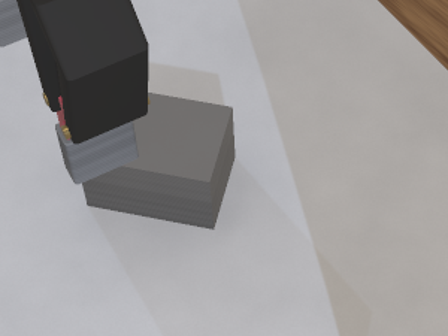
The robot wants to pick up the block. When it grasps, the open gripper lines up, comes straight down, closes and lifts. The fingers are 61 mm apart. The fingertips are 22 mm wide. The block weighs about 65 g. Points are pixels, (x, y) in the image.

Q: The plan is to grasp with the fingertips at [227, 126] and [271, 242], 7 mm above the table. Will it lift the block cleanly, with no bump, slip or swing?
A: No.
